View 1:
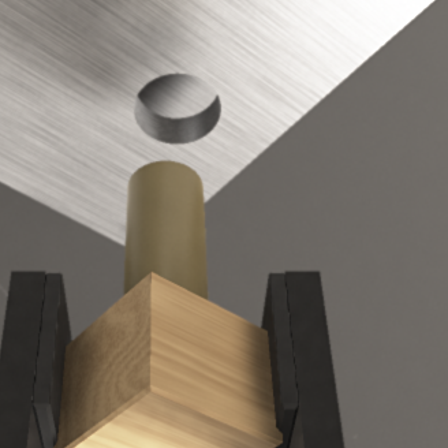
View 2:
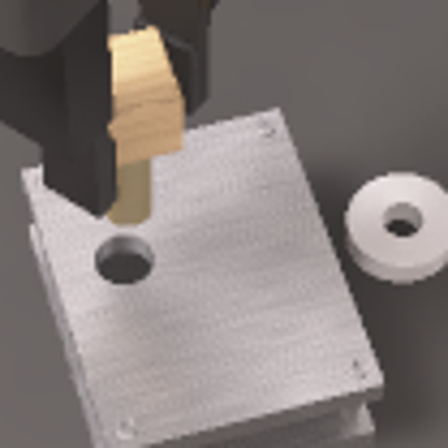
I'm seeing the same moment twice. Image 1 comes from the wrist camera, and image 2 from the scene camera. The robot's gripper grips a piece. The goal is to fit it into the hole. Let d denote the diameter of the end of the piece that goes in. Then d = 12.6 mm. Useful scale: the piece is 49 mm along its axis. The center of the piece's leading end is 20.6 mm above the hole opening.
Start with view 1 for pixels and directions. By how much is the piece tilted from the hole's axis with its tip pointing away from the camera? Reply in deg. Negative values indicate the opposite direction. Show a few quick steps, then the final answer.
Tip at (165,189)
30 mm back along its center line: (165,334)
If it were straight, that would be at (165,335)
The difference has a component of 1.2 px toward the camera
At about 4.18 px/mm, that's 1.2 / 4.18 = 0.3 mm
Its back end leans asin(0.3 / 30) = 1° that way, so its tip points away from the camera
Answer: 1
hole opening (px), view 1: (177,110)
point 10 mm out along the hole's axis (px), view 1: (177,147)
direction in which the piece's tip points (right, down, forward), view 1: [0.00, -0.80, 0.60]
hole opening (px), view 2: (124,259)
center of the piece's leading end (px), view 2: (128,205)
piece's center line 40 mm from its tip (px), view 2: (124,100)
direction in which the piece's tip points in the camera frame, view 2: [0.02, 0.37, 0.93]
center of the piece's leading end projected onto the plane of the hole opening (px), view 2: (130,254)
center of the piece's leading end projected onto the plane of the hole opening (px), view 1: (165,109)
